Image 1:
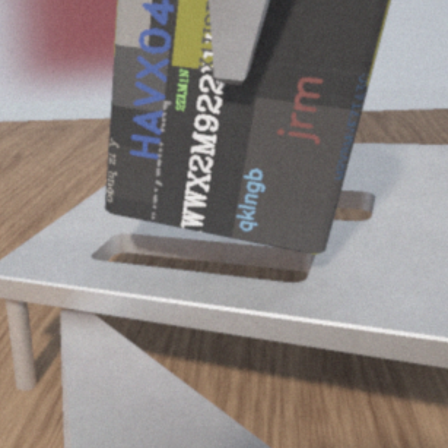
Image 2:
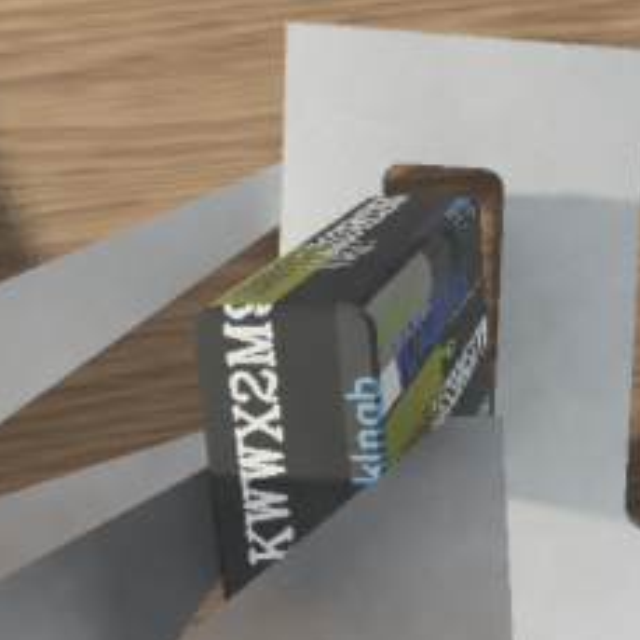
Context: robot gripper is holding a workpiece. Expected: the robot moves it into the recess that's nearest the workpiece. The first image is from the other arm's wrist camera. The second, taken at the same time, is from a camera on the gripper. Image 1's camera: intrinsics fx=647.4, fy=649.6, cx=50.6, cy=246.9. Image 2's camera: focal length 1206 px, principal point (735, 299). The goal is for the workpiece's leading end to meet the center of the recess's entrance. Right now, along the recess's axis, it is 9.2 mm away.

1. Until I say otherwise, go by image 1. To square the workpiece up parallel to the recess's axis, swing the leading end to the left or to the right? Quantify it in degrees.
7 degrees right
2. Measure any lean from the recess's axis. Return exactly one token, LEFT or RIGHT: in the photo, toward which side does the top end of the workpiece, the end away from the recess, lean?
RIGHT
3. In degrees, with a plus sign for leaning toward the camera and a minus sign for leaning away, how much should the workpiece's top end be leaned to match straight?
-8°
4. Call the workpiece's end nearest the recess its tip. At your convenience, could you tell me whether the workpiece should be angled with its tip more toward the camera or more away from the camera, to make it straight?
Toward
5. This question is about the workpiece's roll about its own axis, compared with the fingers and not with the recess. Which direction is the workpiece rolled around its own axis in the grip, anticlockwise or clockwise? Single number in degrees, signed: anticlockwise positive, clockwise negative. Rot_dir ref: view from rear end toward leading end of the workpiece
0
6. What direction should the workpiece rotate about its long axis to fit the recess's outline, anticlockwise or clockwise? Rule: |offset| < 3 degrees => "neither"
Clockwise
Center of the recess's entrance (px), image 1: (199, 255)
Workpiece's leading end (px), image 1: (214, 217)
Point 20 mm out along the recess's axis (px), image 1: (198, 167)
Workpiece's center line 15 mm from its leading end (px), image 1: (224, 151)
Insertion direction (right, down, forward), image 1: [0.08, 0.93, 0.36]
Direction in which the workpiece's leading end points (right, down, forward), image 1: [-0.01, 0.86, 0.50]
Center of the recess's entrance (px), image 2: (437, 318)
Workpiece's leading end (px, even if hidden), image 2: (430, 348)
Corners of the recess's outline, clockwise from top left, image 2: (382, 161), (505, 169), (491, 470), (371, 466)
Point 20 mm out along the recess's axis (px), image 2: (424, 335)
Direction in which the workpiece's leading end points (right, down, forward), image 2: [-0.04, -0.25, 0.97]
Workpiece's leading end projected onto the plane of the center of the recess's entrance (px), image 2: (436, 340)
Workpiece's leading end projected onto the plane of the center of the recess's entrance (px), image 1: (214, 256)
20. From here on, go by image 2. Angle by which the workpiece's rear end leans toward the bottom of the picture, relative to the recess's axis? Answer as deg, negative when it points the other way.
9
